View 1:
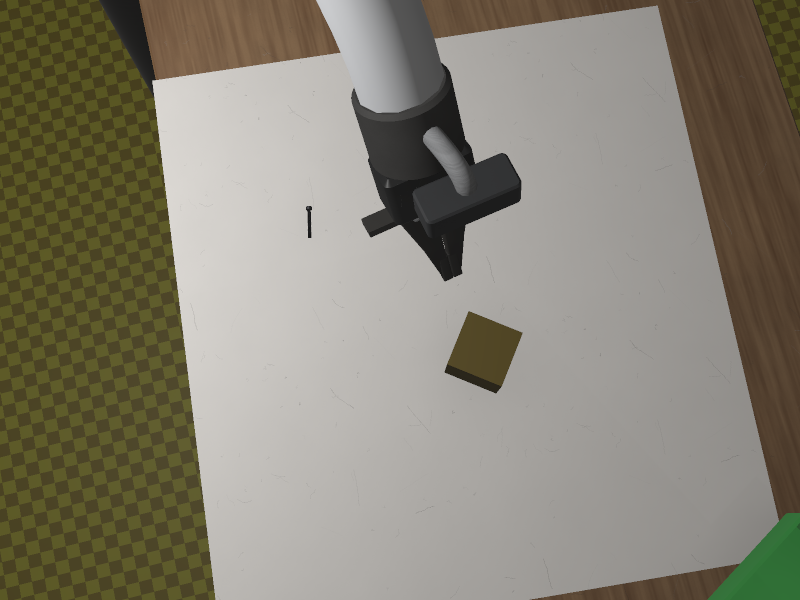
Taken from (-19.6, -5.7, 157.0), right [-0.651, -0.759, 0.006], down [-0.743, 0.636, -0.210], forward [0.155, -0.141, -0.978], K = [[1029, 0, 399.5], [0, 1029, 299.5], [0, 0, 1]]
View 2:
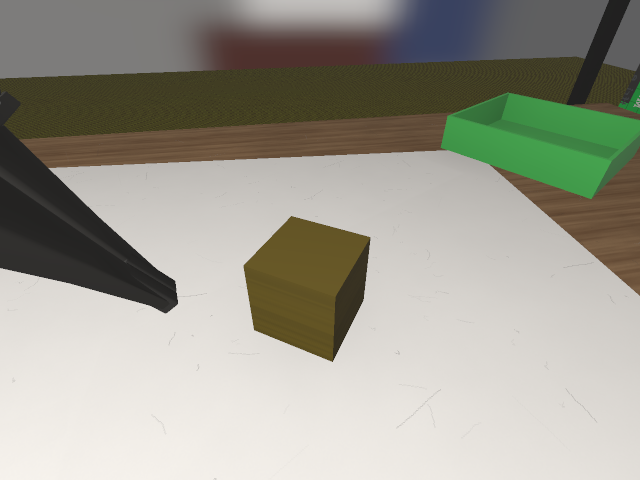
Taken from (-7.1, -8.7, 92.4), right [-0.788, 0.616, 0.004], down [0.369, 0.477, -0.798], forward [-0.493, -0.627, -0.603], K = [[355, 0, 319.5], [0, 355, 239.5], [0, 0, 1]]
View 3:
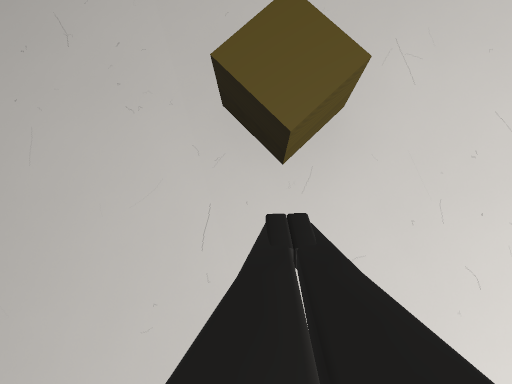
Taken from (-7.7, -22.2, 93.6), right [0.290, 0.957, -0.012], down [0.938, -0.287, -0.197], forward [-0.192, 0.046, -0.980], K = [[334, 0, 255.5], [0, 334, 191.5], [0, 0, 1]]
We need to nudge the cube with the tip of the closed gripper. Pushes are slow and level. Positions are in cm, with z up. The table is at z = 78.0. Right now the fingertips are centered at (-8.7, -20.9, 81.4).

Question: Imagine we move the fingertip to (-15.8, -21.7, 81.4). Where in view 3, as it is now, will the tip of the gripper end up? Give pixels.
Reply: (213, 59)

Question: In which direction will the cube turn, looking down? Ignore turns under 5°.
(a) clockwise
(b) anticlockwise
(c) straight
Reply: a

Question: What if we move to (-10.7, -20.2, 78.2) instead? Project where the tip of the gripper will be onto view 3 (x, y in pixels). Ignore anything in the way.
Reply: (282, 184)

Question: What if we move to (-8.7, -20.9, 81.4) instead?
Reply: (286, 222)

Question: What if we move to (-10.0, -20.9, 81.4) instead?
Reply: (276, 189)
